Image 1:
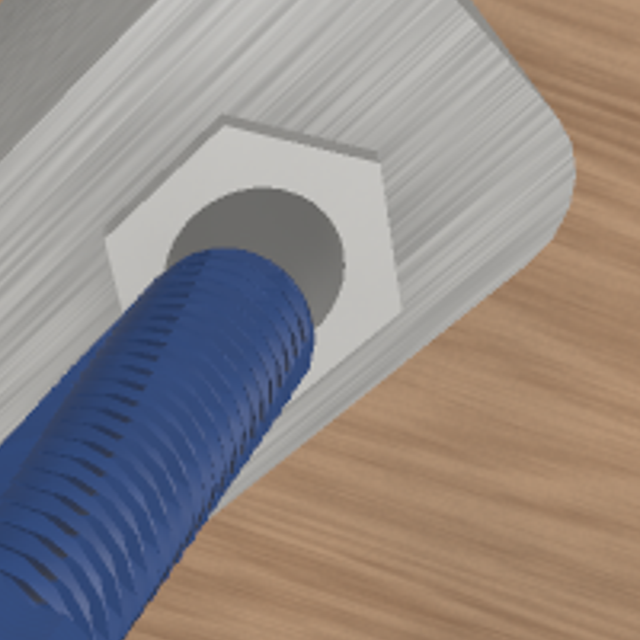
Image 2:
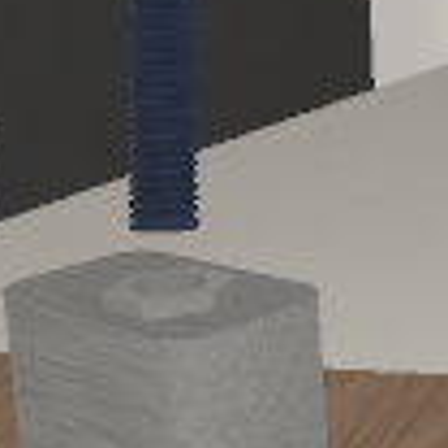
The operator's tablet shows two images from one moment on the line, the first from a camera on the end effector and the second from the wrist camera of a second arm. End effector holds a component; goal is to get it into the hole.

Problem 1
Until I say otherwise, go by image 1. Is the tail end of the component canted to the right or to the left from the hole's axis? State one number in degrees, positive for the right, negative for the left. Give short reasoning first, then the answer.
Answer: Tip at [228, 330]
30 mm back along its center line: [111, 476]
If it were straight, that would be at [254, 491]
The difference has a component of 137.3 px to the left
At about 13.58 px/mm, that's 137.3 / 13.58 = 10.1 mm
Its tail end leans asin(10.1 / 30) = 20° that way, so its tip points to the right
Answer: -20
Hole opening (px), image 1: [253, 275]
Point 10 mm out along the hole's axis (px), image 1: [261, 317]
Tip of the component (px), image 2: [164, 229]
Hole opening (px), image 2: [169, 284]
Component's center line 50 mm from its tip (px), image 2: [159, 8]
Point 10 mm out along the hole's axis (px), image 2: [165, 239]
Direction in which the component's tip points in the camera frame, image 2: [0.07, 0.98, -0.18]
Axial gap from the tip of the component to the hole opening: 11.6 mm
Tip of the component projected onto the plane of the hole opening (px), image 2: [168, 280]
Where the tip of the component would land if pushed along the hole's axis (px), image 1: [220, 281]
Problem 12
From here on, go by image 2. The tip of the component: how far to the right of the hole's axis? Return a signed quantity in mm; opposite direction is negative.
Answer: -0.1
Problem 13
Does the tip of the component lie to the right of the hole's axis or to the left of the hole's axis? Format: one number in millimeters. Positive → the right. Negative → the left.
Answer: -0.1
